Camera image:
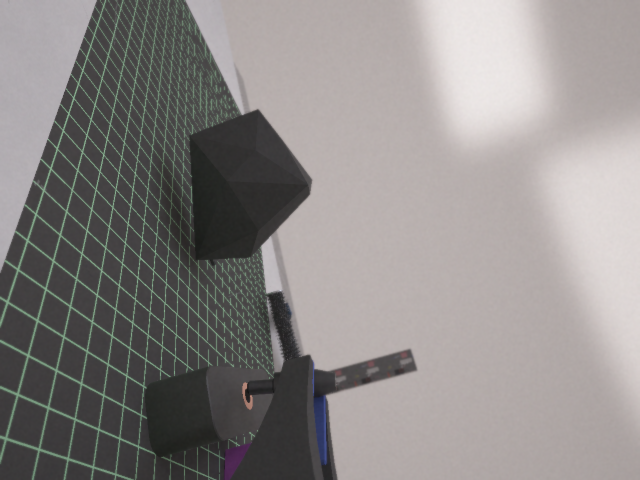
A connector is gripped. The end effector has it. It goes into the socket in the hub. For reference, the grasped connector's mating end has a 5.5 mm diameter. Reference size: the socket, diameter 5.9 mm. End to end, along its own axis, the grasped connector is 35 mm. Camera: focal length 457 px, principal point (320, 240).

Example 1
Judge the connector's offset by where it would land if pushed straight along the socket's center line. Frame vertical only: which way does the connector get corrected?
Toward the bottom
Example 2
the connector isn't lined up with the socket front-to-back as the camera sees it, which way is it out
forward, toward the camera
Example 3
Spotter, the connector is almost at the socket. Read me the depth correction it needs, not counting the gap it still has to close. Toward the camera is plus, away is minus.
-10.5 mm
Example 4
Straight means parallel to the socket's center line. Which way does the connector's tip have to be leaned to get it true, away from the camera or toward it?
Away
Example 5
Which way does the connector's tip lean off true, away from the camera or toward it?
Toward
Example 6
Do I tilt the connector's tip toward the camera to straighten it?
No.
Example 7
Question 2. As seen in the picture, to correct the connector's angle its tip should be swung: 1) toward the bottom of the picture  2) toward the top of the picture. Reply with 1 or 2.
1
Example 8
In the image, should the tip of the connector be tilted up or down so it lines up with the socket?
down
